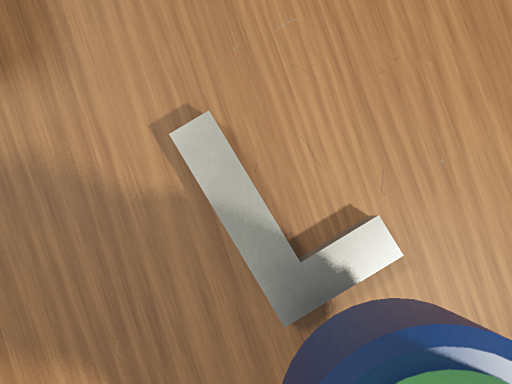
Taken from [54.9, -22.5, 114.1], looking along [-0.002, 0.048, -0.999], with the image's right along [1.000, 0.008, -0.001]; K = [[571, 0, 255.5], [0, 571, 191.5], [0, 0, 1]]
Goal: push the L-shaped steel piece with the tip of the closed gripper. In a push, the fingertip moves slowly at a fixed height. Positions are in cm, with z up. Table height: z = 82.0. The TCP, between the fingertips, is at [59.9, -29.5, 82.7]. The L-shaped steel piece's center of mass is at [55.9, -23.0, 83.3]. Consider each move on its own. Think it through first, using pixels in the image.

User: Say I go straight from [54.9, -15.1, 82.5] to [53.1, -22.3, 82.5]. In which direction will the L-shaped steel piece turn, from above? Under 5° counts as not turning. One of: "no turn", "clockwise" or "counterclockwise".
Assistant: Center of mass: [276, 229]
Path: [258, 86] to [225, 214]
Looking along the push, its line passes 2.9 cm right of the center of mass.
Pushing on the right turns it counterclockwise.
Answer: counterclockwise

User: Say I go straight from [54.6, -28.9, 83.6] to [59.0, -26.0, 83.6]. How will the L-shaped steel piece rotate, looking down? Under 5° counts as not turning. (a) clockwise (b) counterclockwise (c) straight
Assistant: Center of mass: [276, 229]
Path: [251, 341] to [333, 286]
Looking along the push, its line passes 4.2 cm right of the center of mass.
Pushing on the right turns it counterclockwise.
Answer: b

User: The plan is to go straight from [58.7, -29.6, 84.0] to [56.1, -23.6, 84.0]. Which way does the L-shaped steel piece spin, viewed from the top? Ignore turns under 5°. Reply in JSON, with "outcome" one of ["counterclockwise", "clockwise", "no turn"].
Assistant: Center of mass: [276, 229]
Path: [330, 356] to [280, 240]
The line of the push goes through the center of mass.
That leaves almost no lever to turn it.
Answer: {"outcome": "no turn"}

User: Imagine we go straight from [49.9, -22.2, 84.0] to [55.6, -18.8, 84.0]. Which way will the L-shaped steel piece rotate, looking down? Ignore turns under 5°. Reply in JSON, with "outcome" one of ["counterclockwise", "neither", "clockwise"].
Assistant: Center of mass: [276, 229]
Path: [163, 213] to [270, 148]
Looking along the push, its line passes 3.8 cm left of the center of mass.
Pushing on the left turns it clockwise.
Answer: {"outcome": "clockwise"}

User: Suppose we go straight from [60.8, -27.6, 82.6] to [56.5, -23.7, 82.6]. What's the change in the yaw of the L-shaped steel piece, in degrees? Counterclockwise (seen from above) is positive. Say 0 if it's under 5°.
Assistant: Center of mass: [276, 229]
Path: [365, 313] to [285, 240]
Looking along the push, its line passes 0.1 cm left of the center of mass.
That leaves almost no lever to turn it.
Answer: 0
